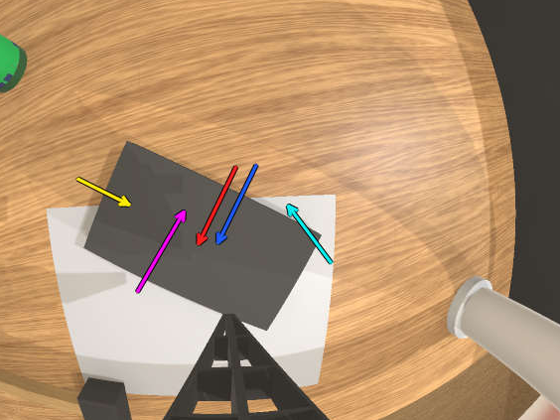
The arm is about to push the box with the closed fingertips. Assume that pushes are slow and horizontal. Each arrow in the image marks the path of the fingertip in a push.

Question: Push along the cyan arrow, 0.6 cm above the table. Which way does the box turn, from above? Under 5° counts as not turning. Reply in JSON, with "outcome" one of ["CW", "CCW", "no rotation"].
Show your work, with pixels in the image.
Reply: The push goes from [330, 262] to [288, 206].
In the image, it goes mostly up.
The center of mass is at [201, 239].
The push's line passes right of the center of mass.
Pushing up, right of the center of mass, turns it counterclockwise.
Answer: {"outcome": "CCW"}
